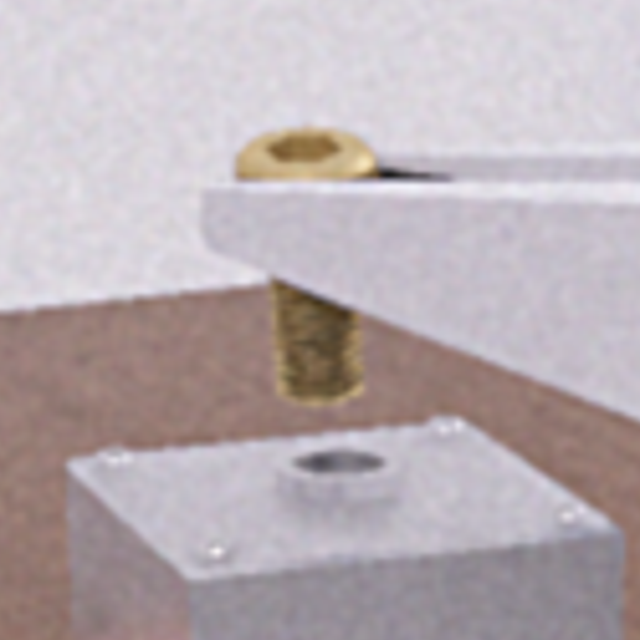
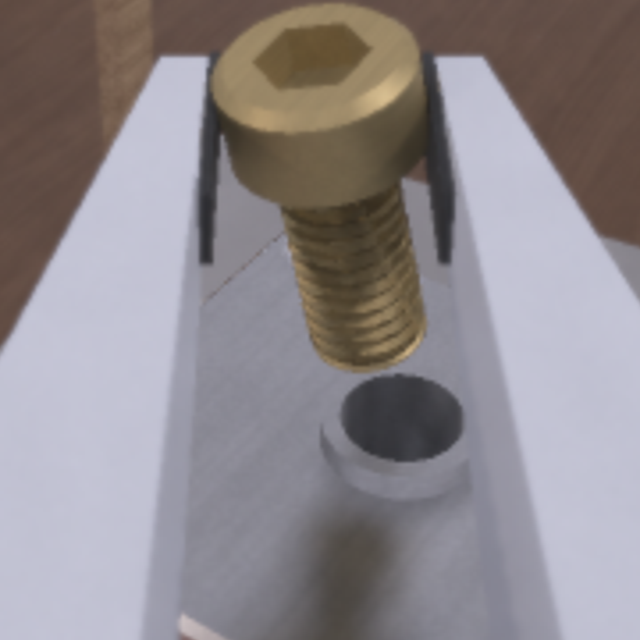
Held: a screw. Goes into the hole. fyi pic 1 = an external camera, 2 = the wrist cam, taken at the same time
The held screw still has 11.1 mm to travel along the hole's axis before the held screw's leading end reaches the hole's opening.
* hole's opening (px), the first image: (339, 462)
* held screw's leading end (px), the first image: (320, 388)
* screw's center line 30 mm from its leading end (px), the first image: (305, 178)
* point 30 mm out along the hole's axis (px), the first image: (335, 244)
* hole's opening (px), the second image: (402, 416)
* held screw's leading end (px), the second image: (368, 332)
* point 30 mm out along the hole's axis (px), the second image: (413, 176)
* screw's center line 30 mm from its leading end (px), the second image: (319, 92)
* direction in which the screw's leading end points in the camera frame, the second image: [0.17, 0.82, 0.55]
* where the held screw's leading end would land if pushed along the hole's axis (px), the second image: (366, 415)
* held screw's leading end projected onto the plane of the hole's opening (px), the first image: (322, 468)
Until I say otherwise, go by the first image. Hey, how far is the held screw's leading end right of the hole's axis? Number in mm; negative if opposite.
-2.3
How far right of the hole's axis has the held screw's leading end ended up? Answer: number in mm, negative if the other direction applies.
-2.3
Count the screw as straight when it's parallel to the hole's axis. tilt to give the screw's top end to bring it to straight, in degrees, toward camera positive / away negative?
-10.7°
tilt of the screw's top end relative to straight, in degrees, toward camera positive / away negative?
+10.7°
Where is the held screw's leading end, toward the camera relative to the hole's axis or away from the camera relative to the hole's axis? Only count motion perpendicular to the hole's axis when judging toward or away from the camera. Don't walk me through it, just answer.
toward
